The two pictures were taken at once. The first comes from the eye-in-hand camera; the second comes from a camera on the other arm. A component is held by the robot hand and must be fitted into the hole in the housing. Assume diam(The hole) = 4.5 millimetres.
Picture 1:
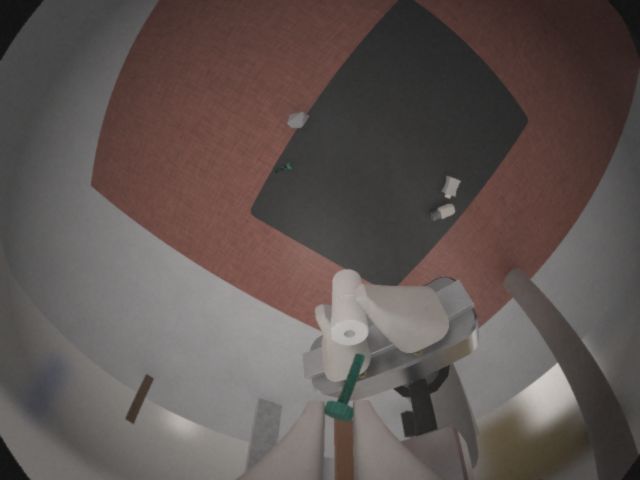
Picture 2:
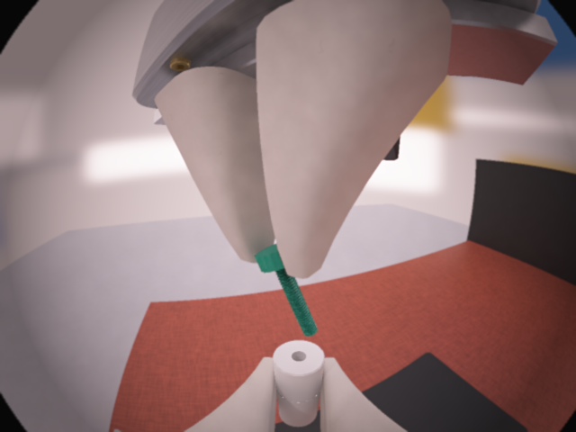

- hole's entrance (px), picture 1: (349, 333)
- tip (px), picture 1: (360, 355)
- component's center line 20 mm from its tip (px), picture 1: (342, 403)
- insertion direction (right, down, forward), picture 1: [0.04, -0.44, 0.90]
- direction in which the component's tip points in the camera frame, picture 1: [0.37, -0.55, 0.75]
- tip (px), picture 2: (310, 332)
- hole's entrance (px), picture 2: (298, 356)
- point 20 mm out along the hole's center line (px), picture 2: (299, 303)
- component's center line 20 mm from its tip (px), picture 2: (281, 267)
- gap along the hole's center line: 12 mm
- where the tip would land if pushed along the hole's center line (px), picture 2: (309, 360)
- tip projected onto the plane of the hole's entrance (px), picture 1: (358, 333)
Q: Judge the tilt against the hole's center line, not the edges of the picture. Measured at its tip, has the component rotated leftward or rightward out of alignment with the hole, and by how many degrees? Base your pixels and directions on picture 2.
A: Rightward, 21°
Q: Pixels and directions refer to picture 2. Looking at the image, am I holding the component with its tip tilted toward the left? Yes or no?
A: No
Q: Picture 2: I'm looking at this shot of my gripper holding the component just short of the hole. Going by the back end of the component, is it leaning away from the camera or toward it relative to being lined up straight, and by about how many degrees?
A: Away from the camera, 3°
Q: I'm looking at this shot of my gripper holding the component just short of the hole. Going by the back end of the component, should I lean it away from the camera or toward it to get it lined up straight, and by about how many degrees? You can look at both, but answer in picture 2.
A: Toward the camera, 3°
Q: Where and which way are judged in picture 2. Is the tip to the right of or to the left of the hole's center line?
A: right
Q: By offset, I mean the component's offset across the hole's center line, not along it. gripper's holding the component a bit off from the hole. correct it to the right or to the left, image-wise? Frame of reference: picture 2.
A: to the left
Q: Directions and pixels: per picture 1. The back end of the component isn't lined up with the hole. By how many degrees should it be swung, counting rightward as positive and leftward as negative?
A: +20°
